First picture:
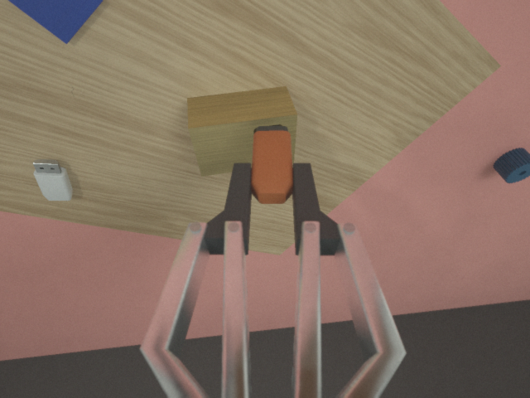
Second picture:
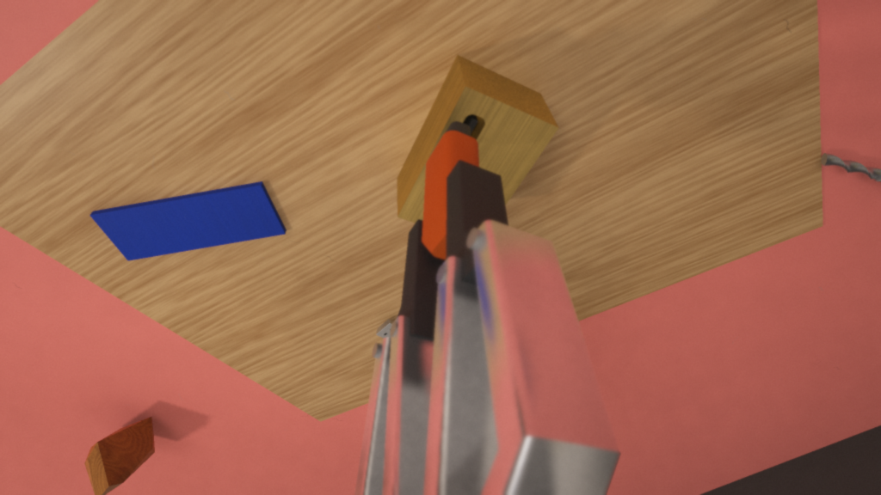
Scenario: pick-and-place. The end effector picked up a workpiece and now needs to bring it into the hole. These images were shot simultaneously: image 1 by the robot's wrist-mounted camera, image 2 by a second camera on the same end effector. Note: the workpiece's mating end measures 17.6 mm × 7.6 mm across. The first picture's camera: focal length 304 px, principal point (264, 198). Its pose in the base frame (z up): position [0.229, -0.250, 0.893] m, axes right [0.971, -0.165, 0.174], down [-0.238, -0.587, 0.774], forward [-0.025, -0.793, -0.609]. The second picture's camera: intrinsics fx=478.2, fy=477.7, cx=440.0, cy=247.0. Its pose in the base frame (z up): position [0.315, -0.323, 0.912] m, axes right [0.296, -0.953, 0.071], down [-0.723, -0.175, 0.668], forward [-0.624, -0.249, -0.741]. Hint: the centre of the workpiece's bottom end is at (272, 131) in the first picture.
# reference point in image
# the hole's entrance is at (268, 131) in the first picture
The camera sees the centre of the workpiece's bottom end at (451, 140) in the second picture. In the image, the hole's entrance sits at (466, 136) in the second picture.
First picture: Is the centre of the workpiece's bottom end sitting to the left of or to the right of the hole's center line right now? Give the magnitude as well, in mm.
Right, 2.0 mm
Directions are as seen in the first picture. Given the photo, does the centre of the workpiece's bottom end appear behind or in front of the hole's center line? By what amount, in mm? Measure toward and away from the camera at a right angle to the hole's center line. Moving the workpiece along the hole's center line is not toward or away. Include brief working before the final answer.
The first picture: tip at (272, 131), hole at (268, 131)
The second picture: tip at (451, 140), hole at (466, 136)
Let g be the gap along the axis, d the offset away from the first picture's camera, and s the offset to the right in the first picture
s ≈ 2.0 mm
In the first picture it looks 0.5 mm out along the axis: 0.65 g + 0.76 d - 0.01 s = 0.5
In the second picture it looks -5.6 mm across the axis (right is positive): 0.89 d + 0.45 s = -5.6
Solving: g = 9.3 mm, d = -7.3 mm
Answer: In front, 7.3 mm
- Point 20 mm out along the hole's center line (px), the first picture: (275, 154)
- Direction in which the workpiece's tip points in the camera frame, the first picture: [0.02, -0.79, 0.62]
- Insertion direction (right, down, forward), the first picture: [-0.17, -0.77, 0.61]
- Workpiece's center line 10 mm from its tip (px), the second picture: (451, 159)
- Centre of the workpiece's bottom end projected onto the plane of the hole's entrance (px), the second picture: (449, 128)
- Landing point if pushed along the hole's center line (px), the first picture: (269, 120)
